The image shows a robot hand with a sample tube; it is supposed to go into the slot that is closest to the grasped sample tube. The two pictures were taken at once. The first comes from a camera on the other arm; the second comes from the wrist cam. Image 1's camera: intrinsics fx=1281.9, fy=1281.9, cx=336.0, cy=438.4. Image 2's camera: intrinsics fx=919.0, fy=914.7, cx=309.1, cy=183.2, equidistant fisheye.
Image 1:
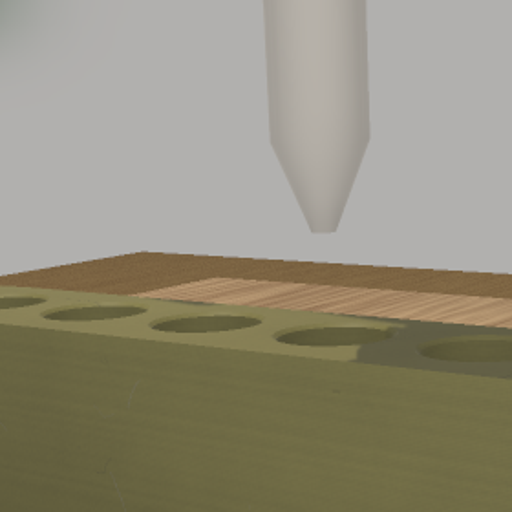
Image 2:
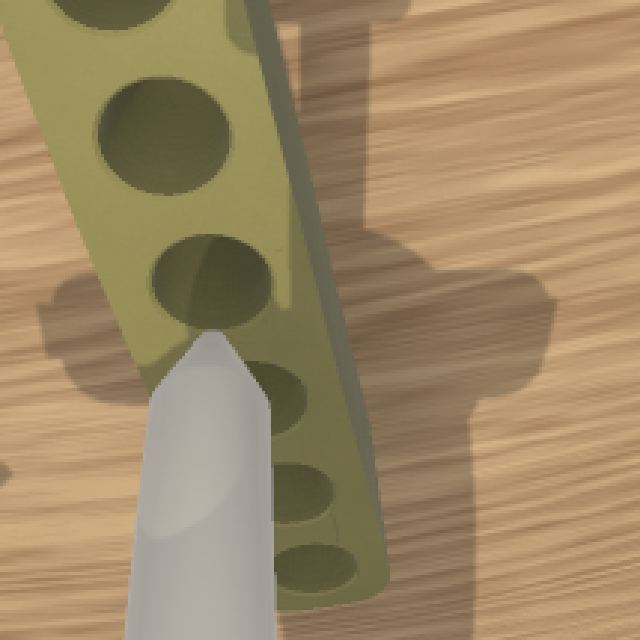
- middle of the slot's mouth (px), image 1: [335, 333]
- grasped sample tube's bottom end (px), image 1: [323, 231]
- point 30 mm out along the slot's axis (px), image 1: [329, 165]
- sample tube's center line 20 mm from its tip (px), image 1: [319, 117]
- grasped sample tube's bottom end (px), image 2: [212, 340]
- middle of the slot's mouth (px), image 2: [211, 286]
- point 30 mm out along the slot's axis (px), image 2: [205, 406]
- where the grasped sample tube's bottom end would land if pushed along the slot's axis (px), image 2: [216, 272]
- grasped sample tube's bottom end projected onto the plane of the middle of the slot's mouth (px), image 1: [327, 331]
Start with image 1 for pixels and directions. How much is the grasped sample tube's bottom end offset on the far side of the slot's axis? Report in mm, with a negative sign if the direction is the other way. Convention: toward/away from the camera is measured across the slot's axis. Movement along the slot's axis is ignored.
2.9
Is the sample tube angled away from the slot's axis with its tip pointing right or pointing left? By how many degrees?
0 deg
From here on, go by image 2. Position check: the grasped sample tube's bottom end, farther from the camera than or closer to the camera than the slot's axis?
closer
